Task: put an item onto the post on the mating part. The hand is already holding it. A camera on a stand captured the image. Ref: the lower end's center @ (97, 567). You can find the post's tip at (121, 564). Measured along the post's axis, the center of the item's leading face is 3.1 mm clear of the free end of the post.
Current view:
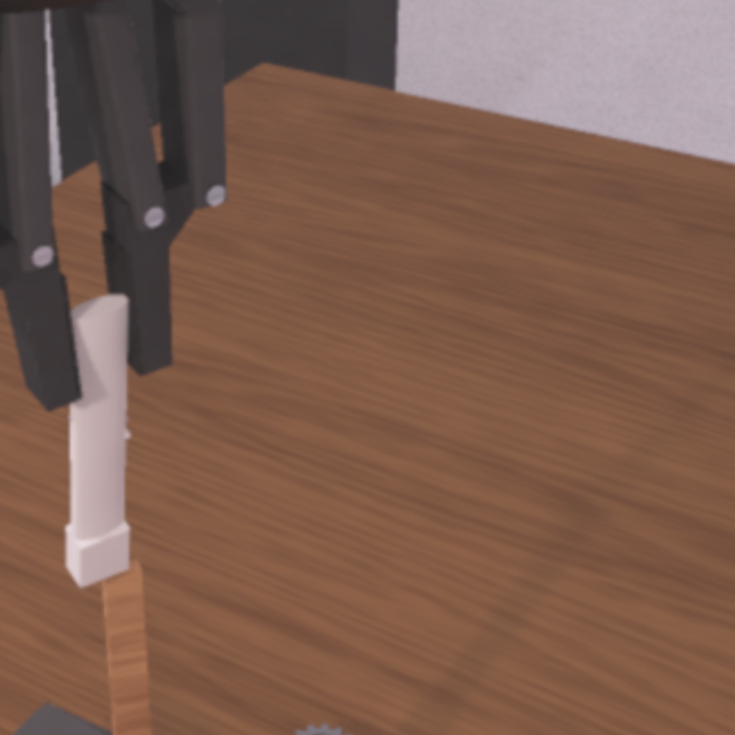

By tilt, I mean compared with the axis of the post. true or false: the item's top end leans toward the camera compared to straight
true
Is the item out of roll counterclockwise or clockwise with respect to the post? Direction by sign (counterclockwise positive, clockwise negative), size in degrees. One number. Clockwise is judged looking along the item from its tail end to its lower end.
14
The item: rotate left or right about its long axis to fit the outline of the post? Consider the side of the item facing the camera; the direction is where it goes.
Left
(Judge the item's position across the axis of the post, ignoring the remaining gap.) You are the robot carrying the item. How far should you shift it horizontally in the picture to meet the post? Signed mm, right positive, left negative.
+6 mm
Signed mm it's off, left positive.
6 mm
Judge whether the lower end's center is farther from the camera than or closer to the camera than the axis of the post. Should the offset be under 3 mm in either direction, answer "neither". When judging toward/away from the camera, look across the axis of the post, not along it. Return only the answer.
Closer
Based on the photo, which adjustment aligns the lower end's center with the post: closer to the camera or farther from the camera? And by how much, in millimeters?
Farther, 5 mm
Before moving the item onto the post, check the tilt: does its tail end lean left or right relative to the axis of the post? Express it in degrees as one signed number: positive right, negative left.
3
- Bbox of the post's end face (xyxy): [105, 559, 136, 569]
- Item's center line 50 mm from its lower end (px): (98, 431)
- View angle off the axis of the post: 52°
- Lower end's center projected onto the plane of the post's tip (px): (98, 577)
